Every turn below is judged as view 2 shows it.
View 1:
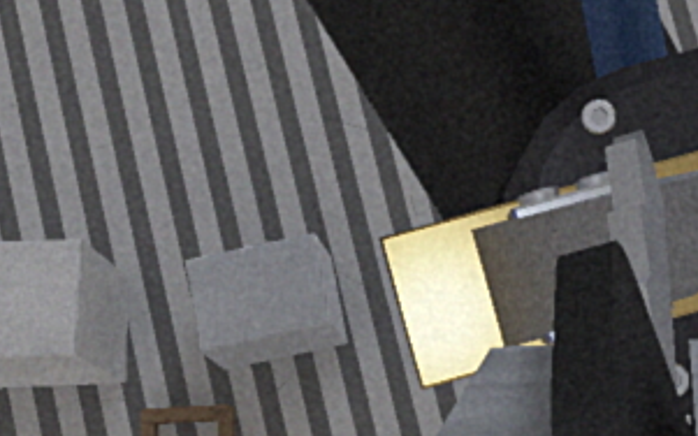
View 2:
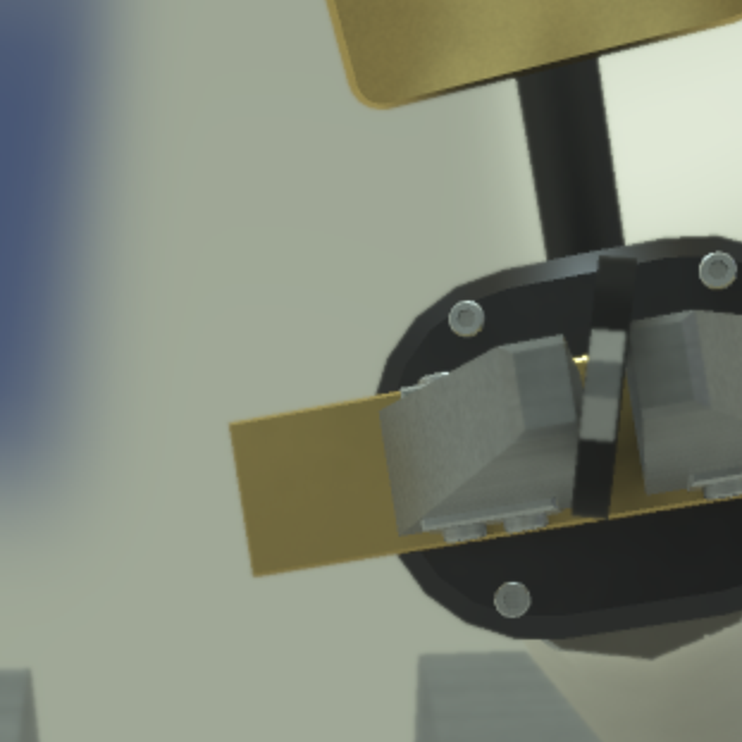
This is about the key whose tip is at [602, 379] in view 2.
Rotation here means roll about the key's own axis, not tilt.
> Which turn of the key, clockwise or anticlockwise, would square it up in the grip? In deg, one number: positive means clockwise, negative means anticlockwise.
-15
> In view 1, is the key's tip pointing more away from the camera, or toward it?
away
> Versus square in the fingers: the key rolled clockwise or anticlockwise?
clockwise
